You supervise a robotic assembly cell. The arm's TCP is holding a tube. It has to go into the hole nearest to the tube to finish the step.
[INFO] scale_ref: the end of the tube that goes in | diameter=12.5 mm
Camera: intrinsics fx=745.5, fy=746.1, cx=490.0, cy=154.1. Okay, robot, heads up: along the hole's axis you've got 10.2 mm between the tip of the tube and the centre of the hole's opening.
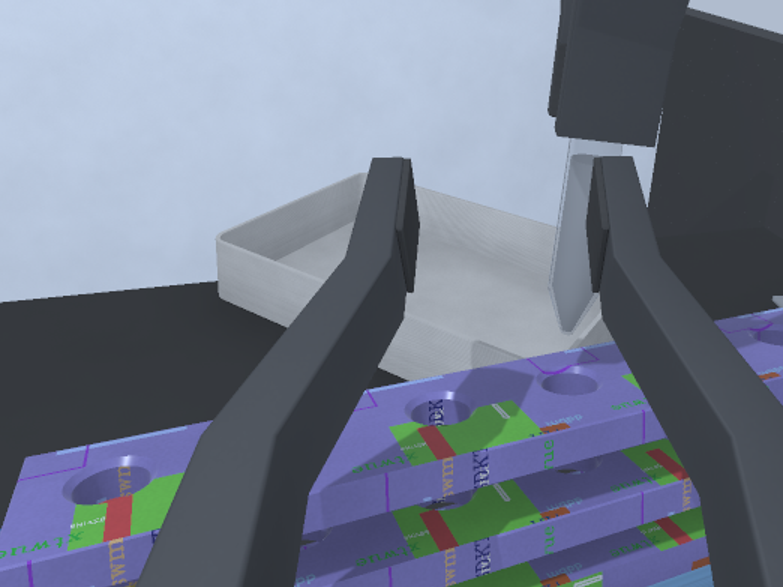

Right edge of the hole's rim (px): [598, 380]
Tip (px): [566, 332]
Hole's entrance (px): [569, 379]
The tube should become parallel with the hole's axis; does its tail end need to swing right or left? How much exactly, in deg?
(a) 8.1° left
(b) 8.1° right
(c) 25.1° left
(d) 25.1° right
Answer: a
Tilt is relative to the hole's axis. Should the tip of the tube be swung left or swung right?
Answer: It should be swung right.
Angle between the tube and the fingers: 0.0°
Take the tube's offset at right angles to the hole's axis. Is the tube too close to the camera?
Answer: No.
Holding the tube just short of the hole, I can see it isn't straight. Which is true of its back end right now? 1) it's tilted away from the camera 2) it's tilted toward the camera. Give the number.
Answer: 2
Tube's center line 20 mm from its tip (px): [578, 257]
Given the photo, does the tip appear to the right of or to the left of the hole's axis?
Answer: Left
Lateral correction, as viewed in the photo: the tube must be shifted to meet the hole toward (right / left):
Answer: Right
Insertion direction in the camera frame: [0.02, 0.99, 0.14]
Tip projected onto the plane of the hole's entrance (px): [566, 371]
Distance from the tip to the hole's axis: 0.0051 m
